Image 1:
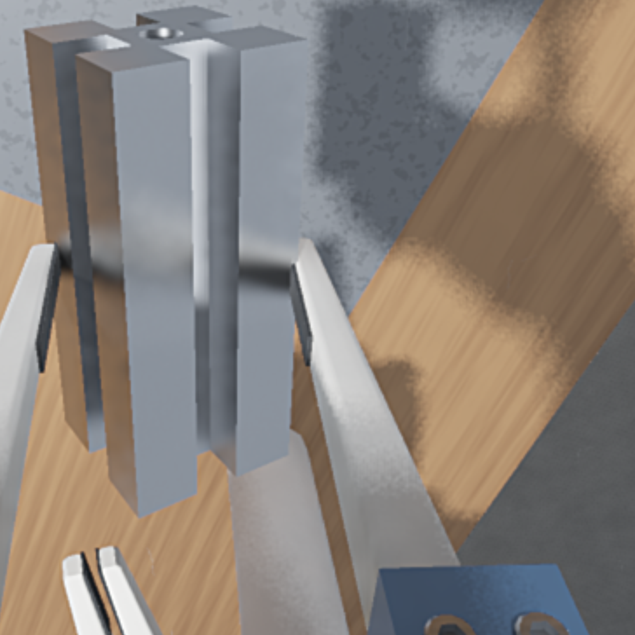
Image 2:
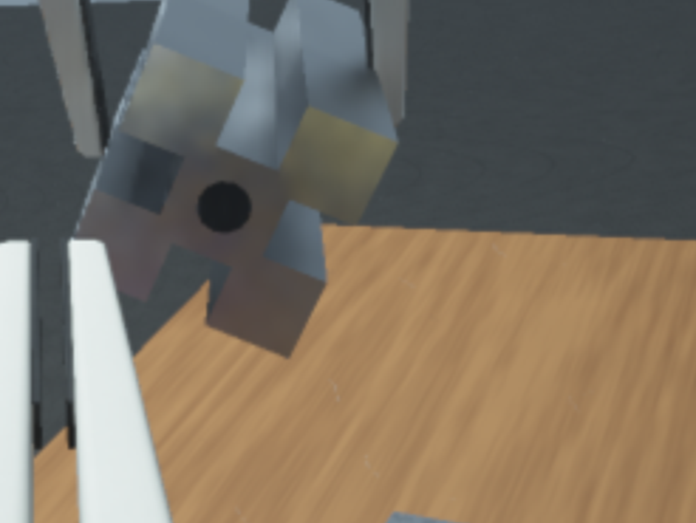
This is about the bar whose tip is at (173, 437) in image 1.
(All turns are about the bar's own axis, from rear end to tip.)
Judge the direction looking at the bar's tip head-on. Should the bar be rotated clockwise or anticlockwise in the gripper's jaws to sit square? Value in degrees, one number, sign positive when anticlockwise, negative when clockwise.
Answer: 29
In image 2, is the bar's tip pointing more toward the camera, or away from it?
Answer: toward
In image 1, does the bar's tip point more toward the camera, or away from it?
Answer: away
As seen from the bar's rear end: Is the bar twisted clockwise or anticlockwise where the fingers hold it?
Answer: anticlockwise
